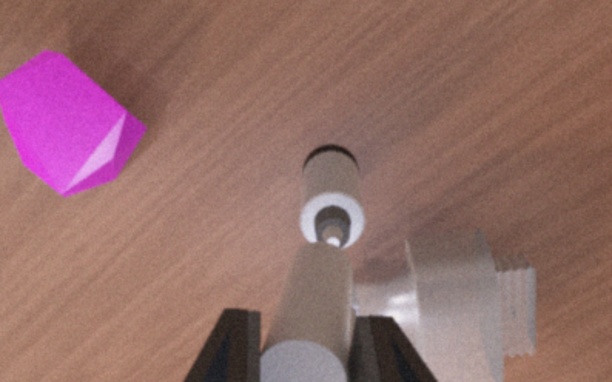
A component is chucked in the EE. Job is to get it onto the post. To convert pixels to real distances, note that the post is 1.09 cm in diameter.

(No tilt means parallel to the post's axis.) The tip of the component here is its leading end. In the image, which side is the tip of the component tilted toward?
Right
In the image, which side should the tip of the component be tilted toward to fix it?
Left
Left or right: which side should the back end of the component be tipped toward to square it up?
Right
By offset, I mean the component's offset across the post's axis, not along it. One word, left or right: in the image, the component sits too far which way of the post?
left
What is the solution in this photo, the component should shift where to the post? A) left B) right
B
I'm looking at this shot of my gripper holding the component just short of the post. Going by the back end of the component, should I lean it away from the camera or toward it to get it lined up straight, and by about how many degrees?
Away from the camera, 7°
